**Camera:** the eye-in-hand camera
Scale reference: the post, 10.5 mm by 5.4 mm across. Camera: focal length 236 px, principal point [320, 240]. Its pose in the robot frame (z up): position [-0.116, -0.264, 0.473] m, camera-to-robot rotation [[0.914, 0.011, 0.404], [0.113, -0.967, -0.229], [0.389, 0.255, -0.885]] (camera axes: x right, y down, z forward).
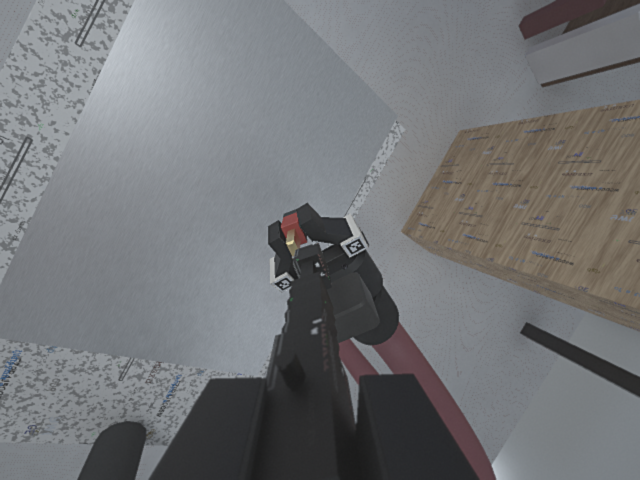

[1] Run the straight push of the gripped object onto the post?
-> No. Tilt the gripped object's rear end 2° right and 7° away from the camera, pivoting on its leading end. Move the gripped object 11.2 mm left and 3.7 mm away from the camera. Then push it straight on.
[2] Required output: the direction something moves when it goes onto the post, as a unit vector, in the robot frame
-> [0.30, 0.17, -0.94]
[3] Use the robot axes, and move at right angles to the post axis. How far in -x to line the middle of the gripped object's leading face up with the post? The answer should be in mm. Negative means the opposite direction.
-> 10.0
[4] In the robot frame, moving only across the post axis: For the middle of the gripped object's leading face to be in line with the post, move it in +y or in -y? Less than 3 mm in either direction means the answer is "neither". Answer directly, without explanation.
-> -y
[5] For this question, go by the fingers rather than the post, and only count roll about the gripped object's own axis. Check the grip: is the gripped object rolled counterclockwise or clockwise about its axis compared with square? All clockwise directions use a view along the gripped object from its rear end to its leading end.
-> counterclockwise
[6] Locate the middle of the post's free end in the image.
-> [293, 249]
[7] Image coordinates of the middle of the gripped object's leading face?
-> [312, 261]
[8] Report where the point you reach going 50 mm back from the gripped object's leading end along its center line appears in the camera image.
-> [312, 317]
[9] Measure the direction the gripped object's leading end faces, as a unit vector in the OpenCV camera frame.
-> [-0.03, -0.29, 0.96]
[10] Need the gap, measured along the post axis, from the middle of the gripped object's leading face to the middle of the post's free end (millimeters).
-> 22.0 mm
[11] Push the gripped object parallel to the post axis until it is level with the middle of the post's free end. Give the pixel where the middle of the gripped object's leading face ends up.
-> [311, 244]
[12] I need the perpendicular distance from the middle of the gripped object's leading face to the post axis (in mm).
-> 11.8 mm
